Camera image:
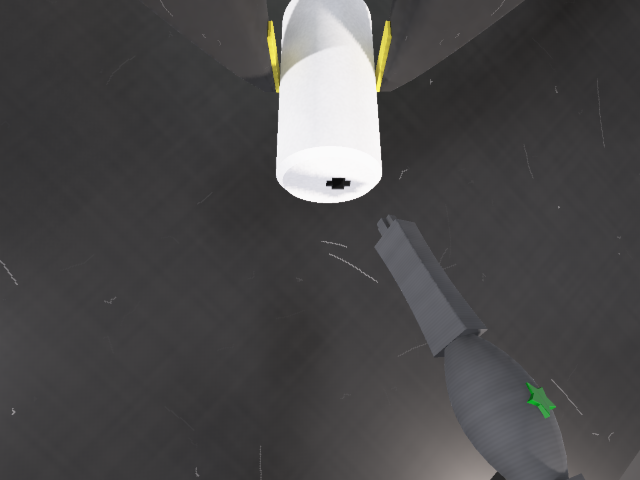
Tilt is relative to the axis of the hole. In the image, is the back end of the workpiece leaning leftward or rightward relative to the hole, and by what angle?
Rightward, 19°
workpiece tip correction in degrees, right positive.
19
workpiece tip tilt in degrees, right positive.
-19
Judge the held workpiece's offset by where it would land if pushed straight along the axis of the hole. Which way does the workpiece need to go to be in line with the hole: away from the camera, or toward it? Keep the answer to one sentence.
It needs to go toward the camera.
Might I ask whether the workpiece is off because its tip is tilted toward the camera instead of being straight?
No
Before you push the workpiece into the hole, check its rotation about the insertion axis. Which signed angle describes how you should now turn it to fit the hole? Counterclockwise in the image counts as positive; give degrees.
+30°
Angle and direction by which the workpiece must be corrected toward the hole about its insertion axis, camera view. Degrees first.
30° counterclockwise
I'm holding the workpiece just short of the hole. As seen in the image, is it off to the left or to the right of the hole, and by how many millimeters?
To the right, 11.5 mm
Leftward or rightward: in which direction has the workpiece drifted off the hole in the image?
Rightward
